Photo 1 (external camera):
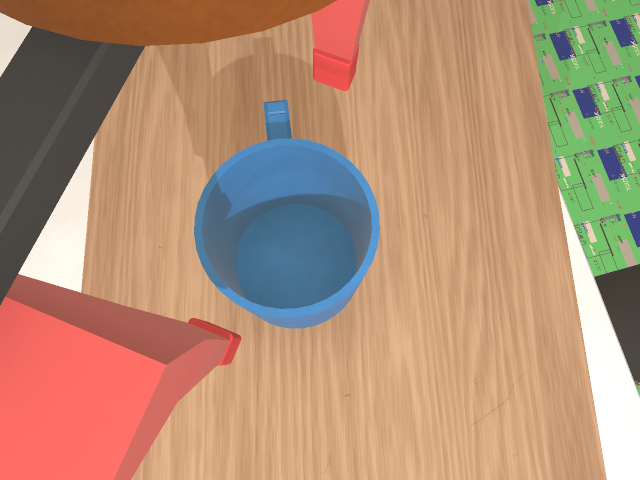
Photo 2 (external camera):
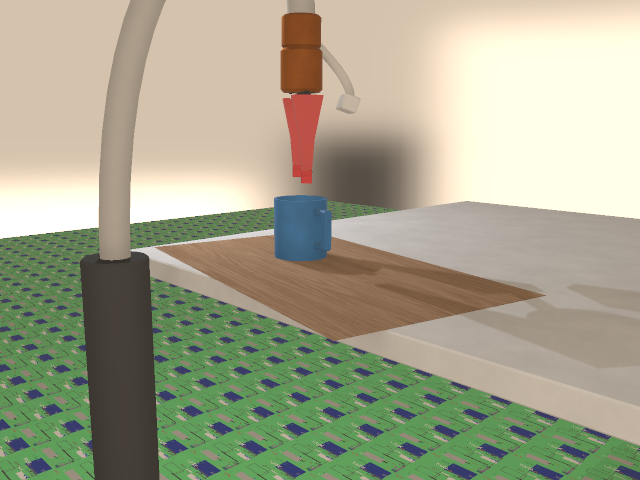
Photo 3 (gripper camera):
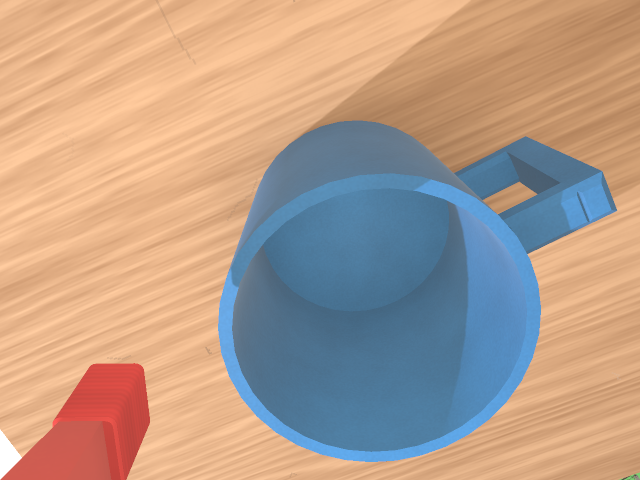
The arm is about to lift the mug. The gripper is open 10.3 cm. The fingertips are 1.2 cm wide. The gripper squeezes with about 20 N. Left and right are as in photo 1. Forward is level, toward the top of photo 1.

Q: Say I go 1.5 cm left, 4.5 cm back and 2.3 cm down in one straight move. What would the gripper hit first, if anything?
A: Nothing
